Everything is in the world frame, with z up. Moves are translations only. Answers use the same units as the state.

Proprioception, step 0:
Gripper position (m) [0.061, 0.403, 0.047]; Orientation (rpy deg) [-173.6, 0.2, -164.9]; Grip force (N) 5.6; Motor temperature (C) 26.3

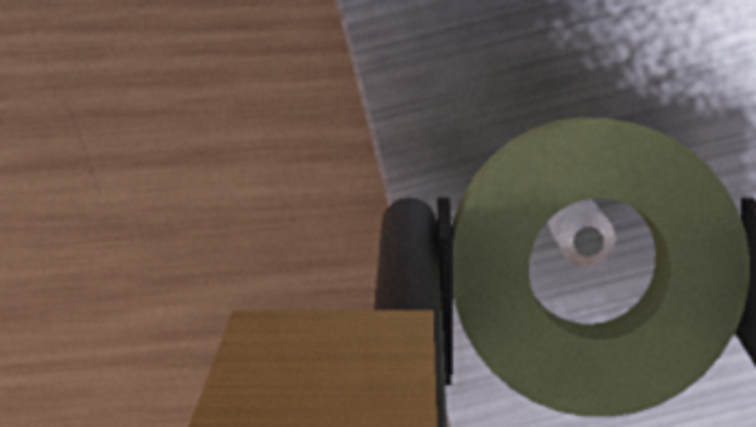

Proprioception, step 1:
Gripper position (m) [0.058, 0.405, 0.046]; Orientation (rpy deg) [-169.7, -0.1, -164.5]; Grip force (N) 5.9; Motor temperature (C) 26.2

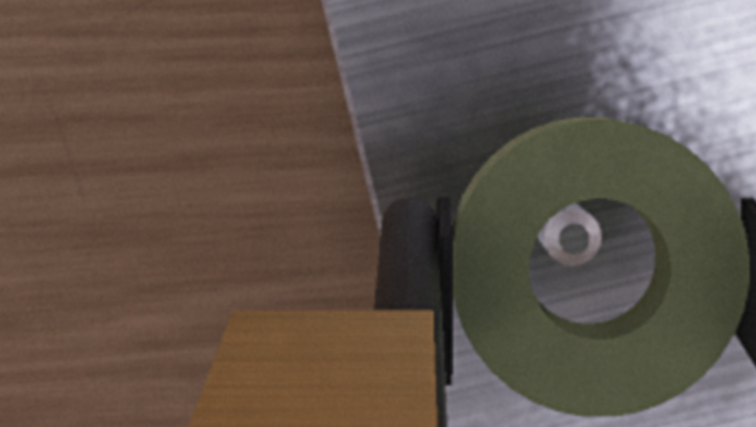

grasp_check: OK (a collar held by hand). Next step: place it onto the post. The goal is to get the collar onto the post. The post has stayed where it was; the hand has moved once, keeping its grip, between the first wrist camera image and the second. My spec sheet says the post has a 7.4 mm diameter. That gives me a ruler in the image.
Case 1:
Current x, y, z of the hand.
[0.058, 0.405, 0.046]
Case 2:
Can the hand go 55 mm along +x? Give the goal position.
[0.113, 0.405, 0.046]
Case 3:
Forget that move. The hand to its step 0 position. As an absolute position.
[0.061, 0.403, 0.047]
